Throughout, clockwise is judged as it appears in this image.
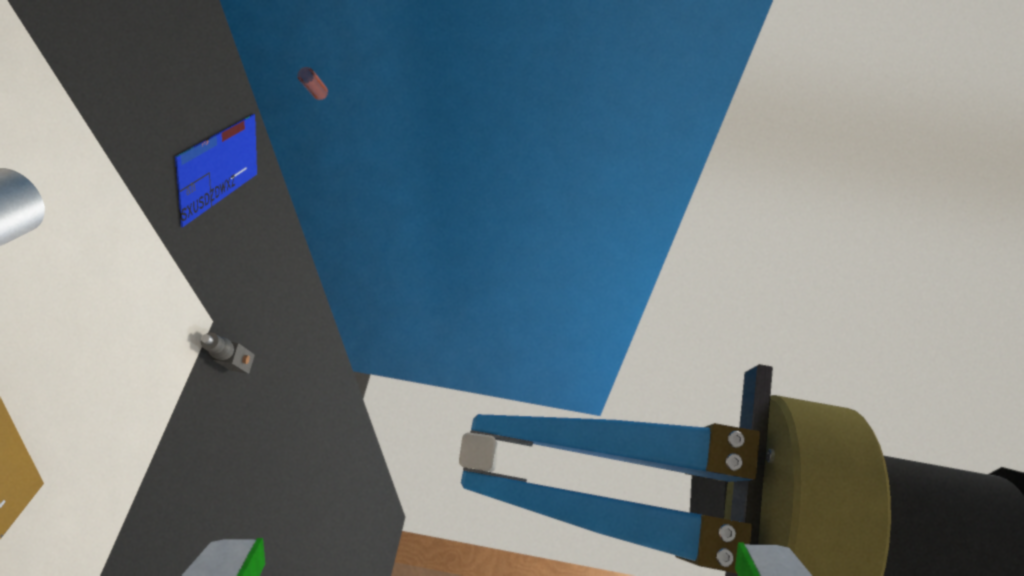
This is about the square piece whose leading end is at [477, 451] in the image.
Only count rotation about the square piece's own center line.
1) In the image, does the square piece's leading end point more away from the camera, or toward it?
toward
